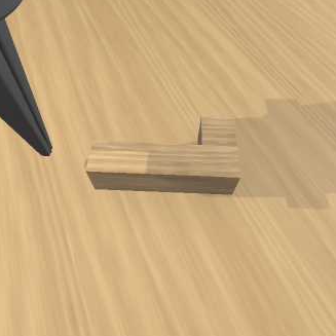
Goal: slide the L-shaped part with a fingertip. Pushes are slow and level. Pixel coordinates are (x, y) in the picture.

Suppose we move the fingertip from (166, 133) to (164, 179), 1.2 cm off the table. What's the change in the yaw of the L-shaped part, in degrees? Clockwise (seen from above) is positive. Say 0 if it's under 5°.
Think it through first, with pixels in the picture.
In the picture, it goes mostly down.
The center of mass is at (175, 162).
The push's line passes left of the center of mass.
Pushing down, left of the center of mass, turns it counterclockwise.
Answer: -21
